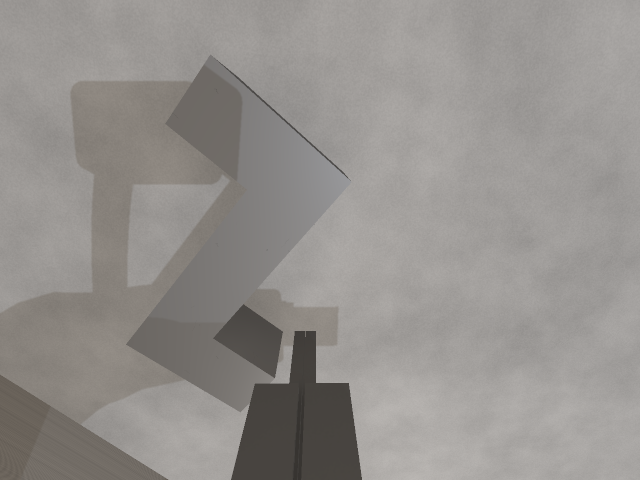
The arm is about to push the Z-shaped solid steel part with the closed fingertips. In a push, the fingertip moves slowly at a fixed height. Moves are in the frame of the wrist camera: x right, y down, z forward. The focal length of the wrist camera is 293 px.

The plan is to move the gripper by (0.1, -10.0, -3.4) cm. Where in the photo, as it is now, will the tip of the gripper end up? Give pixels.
(304, 84)

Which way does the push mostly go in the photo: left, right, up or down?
up

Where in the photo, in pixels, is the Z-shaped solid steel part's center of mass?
(239, 254)

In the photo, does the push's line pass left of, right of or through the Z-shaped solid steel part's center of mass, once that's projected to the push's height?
Right of it

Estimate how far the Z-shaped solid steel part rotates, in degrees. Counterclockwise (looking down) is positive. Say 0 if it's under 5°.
18
